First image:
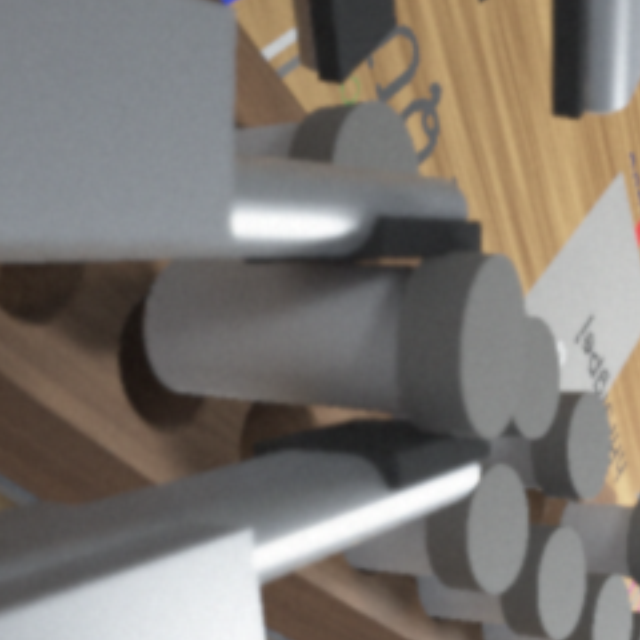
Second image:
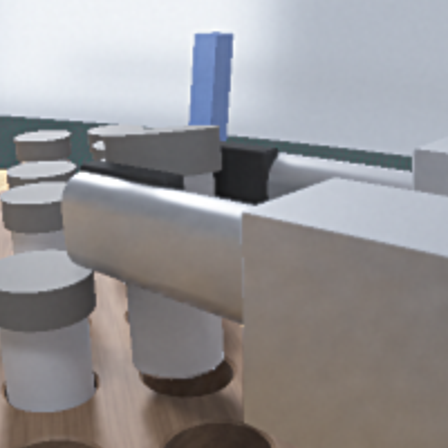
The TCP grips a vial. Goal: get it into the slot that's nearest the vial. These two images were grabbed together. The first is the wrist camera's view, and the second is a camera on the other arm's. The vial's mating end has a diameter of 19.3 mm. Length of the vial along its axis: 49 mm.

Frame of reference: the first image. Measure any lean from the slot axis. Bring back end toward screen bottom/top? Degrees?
Toward screen top, 3.4°
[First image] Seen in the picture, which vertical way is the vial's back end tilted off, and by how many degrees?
Down, 3.4°
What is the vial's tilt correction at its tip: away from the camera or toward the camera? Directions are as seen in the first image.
The tip needs 7.4° away from the camera.
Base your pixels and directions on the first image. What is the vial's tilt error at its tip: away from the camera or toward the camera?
The tip is off by 7.4° toward the camera.
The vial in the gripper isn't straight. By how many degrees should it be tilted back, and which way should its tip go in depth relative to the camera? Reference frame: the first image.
7.4°, tip away from the camera
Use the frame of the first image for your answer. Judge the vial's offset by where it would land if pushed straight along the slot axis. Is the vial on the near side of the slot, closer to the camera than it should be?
Yes
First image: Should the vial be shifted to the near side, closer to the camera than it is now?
No
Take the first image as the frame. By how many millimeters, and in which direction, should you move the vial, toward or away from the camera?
3.1 mm away from the camera
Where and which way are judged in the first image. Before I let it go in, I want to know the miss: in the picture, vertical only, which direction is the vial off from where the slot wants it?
Up
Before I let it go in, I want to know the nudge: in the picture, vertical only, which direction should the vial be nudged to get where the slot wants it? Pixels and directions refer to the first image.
Down
